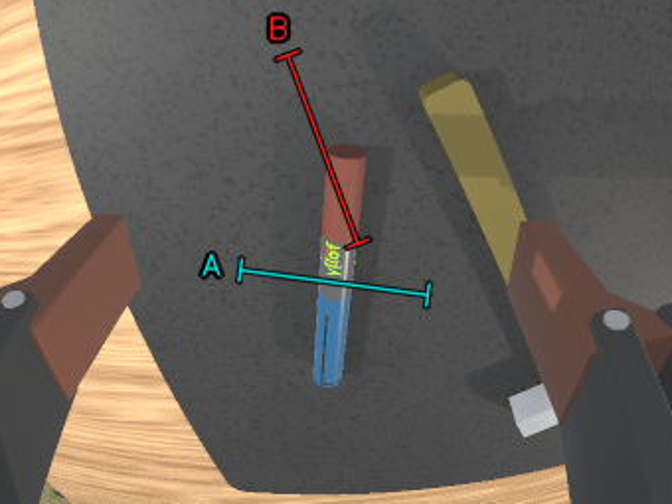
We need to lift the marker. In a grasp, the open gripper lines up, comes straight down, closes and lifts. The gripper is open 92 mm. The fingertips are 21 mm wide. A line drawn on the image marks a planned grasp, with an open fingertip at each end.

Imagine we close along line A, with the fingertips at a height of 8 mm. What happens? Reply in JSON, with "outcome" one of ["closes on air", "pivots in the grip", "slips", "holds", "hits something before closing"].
{"outcome": "holds"}
